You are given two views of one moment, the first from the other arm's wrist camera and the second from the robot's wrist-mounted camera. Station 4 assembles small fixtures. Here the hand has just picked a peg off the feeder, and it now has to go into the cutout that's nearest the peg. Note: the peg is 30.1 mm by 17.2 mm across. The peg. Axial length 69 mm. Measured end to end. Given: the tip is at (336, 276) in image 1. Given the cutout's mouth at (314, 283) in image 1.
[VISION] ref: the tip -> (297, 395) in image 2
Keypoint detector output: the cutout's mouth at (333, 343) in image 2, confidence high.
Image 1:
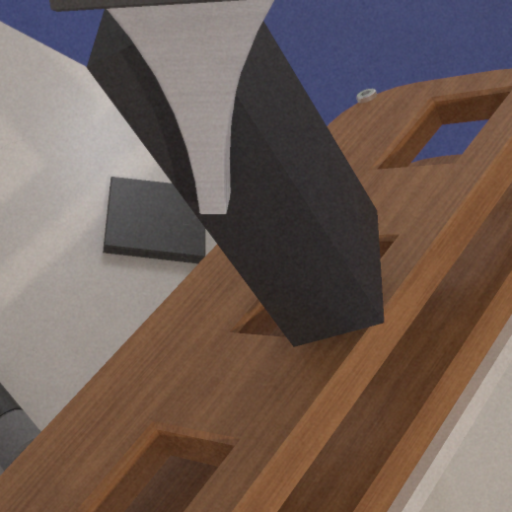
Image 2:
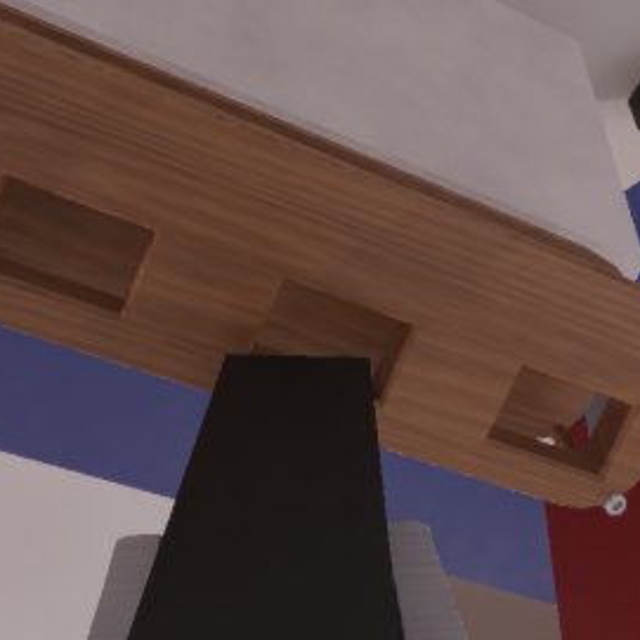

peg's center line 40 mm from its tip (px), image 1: (237, 127)
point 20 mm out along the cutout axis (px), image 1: (278, 203)
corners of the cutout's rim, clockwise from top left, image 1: (313, 238), (393, 237), (315, 336), (235, 329)
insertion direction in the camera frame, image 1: [0.47, 0.80, 0.37]
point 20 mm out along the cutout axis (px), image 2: (356, 404)
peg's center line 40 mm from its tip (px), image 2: (280, 556)
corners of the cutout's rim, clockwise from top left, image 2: (284, 280), (416, 327), (379, 404), (247, 360)
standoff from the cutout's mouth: 5.7 mm
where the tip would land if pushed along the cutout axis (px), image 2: (293, 378)
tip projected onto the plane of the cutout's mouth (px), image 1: (346, 300)
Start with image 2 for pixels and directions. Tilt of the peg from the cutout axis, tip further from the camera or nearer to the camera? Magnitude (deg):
further, 7 degrees
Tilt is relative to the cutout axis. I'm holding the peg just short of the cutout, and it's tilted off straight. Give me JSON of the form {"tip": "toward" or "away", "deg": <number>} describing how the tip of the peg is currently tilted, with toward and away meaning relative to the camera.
{"tip": "away", "deg": 7}
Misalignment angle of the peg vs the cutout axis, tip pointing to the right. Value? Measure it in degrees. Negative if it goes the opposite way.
11
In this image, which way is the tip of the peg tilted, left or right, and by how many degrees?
Right, 11 degrees
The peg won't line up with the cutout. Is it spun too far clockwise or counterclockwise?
It's spun 25° too far counterclockwise.
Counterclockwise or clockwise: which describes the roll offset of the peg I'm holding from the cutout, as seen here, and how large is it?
Counterclockwise, 25°.
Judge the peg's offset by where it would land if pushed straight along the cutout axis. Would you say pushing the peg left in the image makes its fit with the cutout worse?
Yes
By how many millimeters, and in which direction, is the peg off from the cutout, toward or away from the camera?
4.7 mm away from the camera
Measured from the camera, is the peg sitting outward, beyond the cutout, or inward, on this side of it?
Outward
